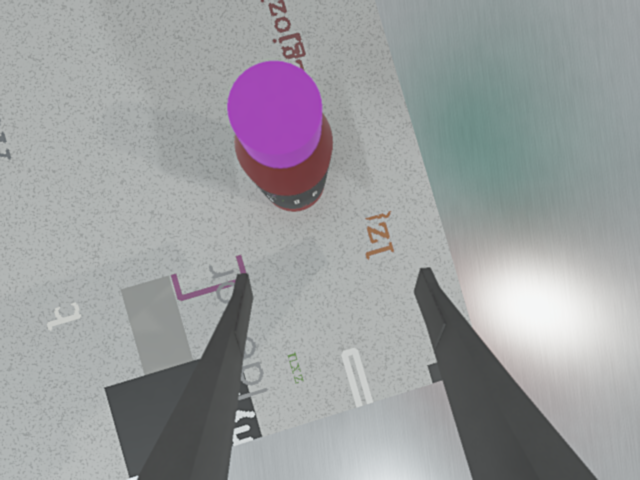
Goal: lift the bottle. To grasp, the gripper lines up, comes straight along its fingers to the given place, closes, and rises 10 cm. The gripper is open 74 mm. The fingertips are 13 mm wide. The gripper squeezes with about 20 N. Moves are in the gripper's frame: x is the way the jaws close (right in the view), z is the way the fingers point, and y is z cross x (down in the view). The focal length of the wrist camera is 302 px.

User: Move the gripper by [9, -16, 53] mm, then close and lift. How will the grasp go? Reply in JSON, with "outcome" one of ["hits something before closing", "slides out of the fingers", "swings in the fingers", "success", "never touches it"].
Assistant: {"outcome": "hits something before closing"}

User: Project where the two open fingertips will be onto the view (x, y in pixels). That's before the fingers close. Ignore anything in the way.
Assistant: [276, 193] and [410, 190]

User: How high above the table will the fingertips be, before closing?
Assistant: 21 mm

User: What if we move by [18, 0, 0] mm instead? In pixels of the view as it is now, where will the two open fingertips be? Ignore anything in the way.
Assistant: [291, 284] and [454, 278]

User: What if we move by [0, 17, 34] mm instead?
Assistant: [263, 261] and [392, 257]

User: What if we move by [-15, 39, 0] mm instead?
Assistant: [233, 338] and [373, 332]
